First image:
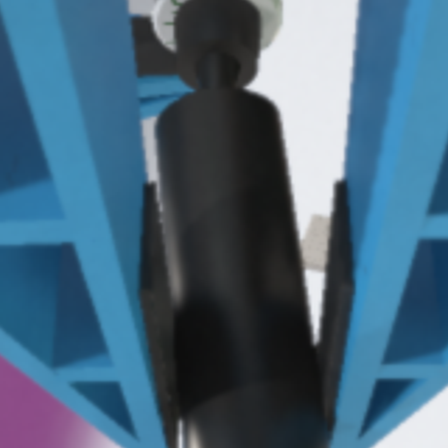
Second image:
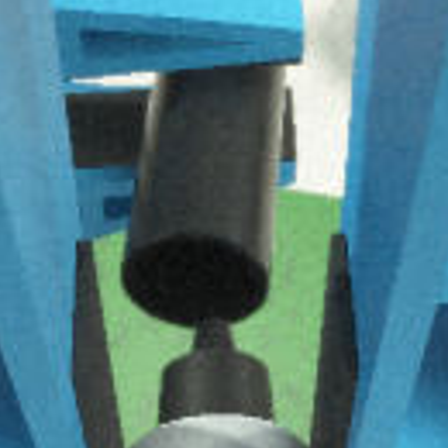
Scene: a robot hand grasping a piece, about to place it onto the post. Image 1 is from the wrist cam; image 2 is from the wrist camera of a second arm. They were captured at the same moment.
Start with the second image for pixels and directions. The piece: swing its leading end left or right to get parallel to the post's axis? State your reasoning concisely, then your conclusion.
Leading end at (194, 284)
30 mm back along its center line: (217, 101)
If it were straight, that would be at (191, 83)
The difference has a component of 25.6 px right
At about 8.23 px/mm, that's 25.6 / 8.23 = 3.1 mm
Its back end leans asin(3.1 / 30) = 6° that way, so its leading end points left
Answer: Right
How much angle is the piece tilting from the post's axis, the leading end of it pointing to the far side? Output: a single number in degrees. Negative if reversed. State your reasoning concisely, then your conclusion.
Leading end at (194, 284)
30 mm back along its center line: (217, 101)
If it were straight, that would be at (191, 83)
The difference has a component of 16.1 px to the far side
At about 5.54 px/mm, that's 16.1 / 5.54 = 2.9 mm
Its back end leans asin(2.9 / 30) = 6° that way, so its leading end points to the near side
Answer: -6
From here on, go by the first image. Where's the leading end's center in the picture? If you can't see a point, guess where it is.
(217, 123)
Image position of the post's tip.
(217, 100)
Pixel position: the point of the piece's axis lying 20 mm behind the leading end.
(233, 258)
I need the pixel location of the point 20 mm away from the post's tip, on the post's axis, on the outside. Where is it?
(216, 220)
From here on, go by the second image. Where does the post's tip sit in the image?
(213, 327)
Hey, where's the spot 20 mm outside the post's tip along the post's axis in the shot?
(209, 181)
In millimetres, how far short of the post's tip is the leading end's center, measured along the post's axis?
5.8 mm
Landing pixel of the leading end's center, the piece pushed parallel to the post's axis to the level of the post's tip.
(195, 329)
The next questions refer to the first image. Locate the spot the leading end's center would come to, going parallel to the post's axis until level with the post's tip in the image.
(217, 90)
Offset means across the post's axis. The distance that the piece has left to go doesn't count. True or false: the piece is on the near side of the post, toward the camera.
True
